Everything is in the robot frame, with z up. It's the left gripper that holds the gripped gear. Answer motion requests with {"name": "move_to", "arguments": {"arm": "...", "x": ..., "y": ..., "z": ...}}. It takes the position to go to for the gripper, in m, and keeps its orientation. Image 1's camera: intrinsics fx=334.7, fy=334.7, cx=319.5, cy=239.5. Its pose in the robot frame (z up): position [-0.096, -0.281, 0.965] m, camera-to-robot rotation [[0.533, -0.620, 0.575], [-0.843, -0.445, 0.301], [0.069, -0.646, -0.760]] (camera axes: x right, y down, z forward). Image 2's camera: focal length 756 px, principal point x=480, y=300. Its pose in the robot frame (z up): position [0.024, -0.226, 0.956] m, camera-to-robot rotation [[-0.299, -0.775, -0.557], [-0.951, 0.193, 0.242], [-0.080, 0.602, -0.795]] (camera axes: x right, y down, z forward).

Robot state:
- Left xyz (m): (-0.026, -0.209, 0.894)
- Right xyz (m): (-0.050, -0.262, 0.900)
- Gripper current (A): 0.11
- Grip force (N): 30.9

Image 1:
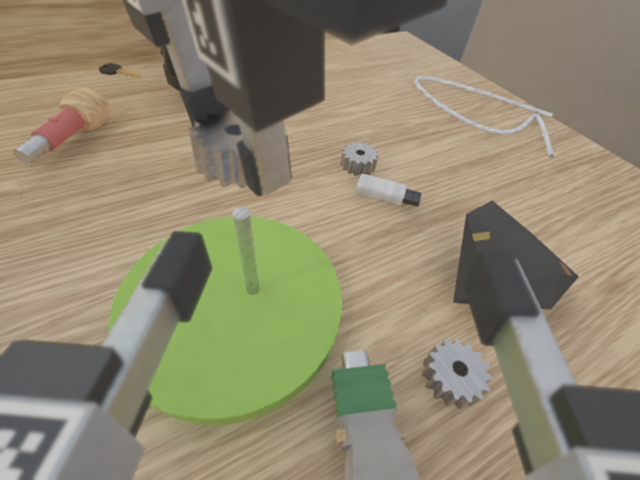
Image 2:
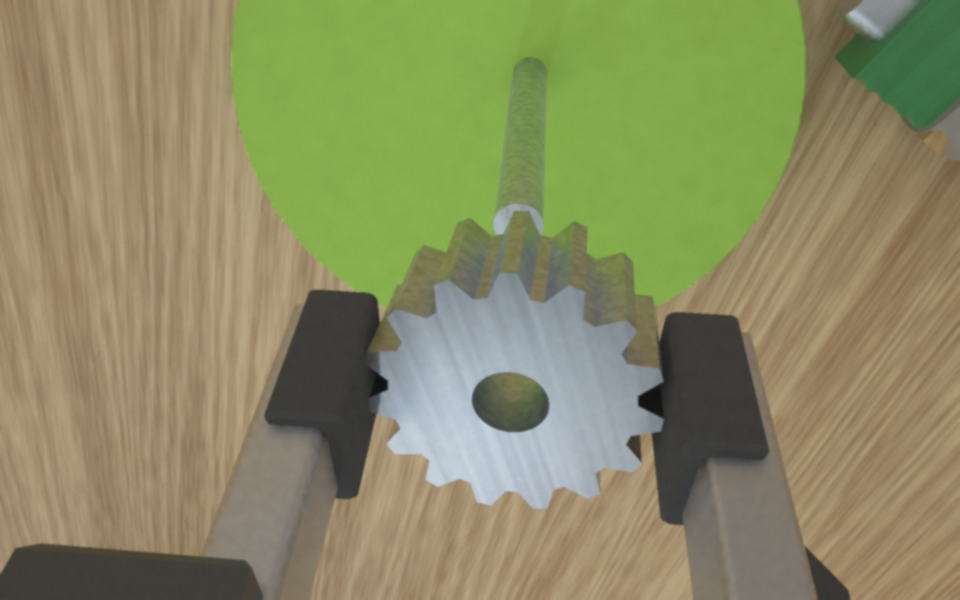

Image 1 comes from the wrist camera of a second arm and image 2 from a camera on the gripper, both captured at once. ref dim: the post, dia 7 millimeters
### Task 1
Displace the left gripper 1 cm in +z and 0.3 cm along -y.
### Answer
{"name": "move_to", "arguments": {"arm": "left", "x": -0.026, "y": -0.212, "z": 0.904}}
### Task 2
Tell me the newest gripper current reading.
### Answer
0.11 A
